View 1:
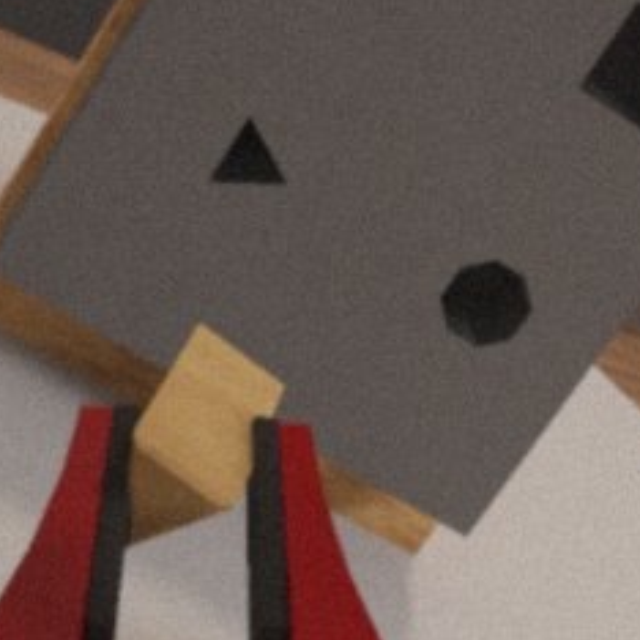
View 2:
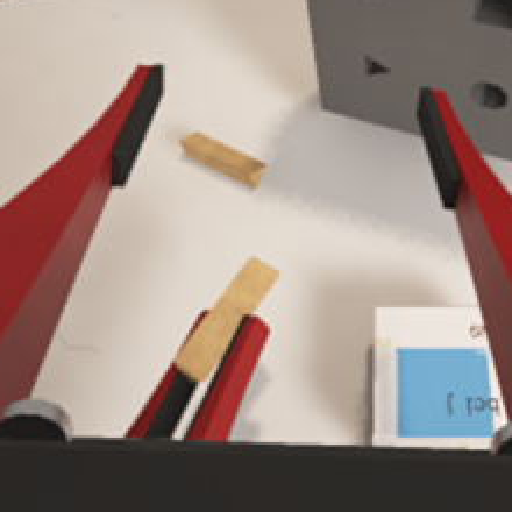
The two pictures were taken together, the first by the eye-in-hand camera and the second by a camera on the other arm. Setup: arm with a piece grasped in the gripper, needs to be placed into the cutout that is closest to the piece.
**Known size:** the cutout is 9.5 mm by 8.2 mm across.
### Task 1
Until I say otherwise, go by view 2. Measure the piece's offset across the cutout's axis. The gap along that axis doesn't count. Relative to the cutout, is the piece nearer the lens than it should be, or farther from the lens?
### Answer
Farther
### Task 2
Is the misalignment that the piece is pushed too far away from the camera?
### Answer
Yes
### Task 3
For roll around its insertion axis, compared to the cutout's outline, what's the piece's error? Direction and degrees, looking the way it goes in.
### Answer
Counterclockwise 26°
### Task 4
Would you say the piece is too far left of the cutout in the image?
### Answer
Yes
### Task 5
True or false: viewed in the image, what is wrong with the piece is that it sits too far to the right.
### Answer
False
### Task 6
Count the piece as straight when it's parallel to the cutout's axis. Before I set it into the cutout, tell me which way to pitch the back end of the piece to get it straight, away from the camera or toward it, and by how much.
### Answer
Toward the camera by 3°
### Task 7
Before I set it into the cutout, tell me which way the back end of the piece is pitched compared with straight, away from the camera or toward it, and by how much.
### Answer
Away from the camera by 3°
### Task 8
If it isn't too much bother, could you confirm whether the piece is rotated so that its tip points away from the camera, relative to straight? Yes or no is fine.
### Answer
No
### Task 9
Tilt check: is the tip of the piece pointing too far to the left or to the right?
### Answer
right
